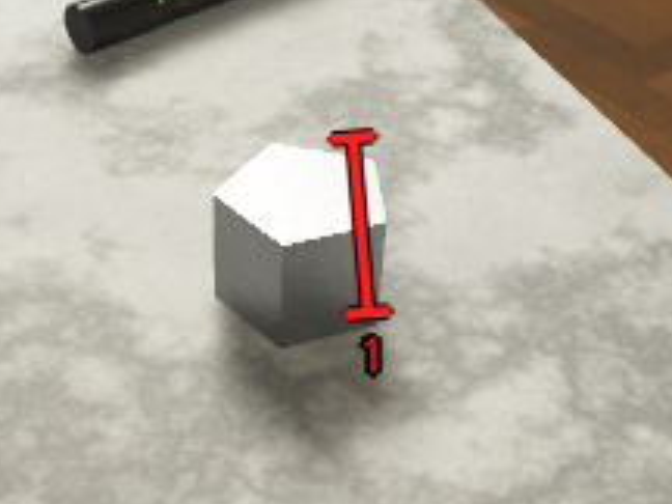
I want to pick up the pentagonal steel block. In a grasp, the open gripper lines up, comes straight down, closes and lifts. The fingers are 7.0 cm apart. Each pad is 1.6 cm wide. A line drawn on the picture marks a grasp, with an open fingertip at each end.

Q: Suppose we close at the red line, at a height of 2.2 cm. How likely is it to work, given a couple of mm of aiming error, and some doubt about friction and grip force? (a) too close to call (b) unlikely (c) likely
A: c
